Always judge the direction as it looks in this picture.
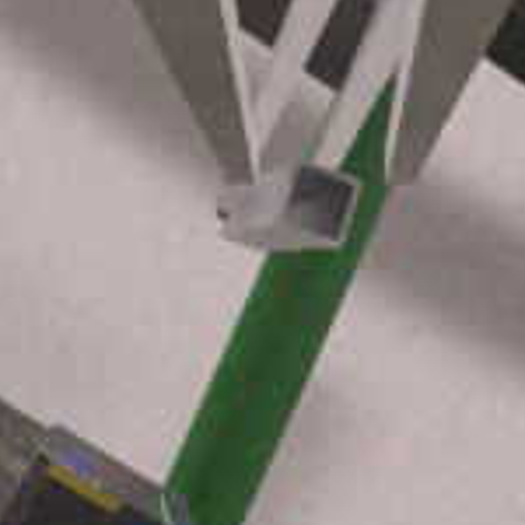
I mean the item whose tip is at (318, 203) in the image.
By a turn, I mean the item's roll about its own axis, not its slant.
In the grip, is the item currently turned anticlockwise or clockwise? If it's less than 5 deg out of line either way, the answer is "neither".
anticlockwise

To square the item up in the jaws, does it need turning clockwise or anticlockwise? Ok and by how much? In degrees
11 deg clockwise

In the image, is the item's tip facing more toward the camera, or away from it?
toward
